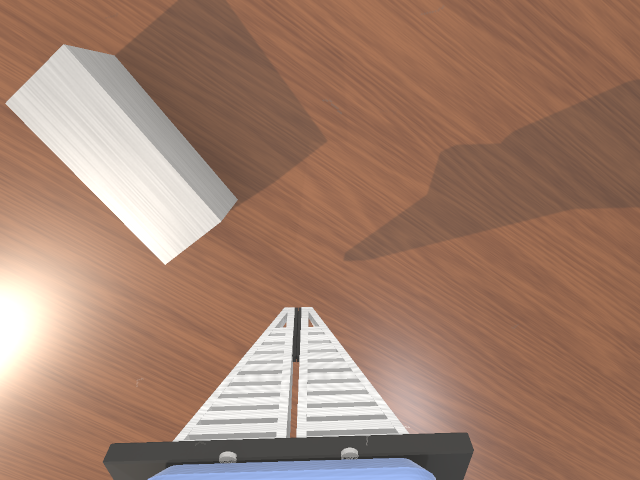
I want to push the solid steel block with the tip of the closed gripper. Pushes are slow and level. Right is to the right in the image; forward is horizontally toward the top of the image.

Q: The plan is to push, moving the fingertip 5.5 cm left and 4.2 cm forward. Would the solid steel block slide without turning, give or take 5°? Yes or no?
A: No

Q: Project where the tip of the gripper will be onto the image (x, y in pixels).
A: [163, 223]

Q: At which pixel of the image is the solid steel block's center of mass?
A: [139, 159]

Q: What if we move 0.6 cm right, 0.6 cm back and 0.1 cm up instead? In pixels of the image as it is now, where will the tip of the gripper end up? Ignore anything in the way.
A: [311, 323]

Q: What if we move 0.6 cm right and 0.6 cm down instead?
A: [310, 303]
